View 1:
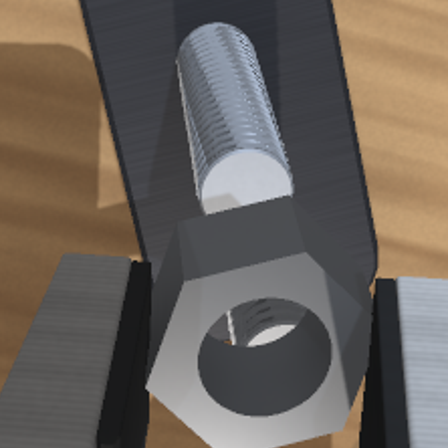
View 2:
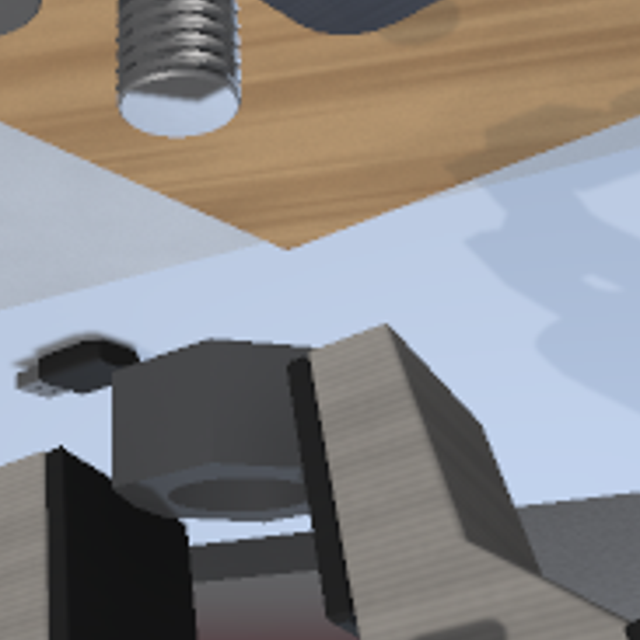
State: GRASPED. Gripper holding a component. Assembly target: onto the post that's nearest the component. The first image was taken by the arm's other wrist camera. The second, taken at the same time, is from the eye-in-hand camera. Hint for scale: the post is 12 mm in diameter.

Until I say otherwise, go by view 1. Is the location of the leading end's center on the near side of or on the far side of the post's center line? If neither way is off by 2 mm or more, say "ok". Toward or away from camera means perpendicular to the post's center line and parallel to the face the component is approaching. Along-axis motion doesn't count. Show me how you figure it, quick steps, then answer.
View 1: leading end at x=251, y=291, post at x=246, y=193
View 2: leading end at x=237, y=379, post at x=179, y=107
Let g be the gap along the axis, d the offset away from view 1's camera, and s the offset to the right in view 1
s ≈ -1.7 mm
In view 1 it looks 9.2 mm out along the axis: 0.51 g + 0.86 d + 0.01 s = 9.2
In view 2 it looks 23.6 mm out along the axis: 0.85 g - 0.38 d + 0.36 s = 23.6
Solving: g = 26.3 mm, d = -4.9 mm
=> near side
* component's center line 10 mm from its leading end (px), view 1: x=265, y=356
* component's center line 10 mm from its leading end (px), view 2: x=241, y=493
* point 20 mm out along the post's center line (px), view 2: x=182, y=305
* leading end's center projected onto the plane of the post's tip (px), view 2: x=227, y=119
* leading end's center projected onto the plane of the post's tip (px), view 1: x=224, y=161

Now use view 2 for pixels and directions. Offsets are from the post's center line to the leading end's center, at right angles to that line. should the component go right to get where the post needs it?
no

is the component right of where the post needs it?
yes
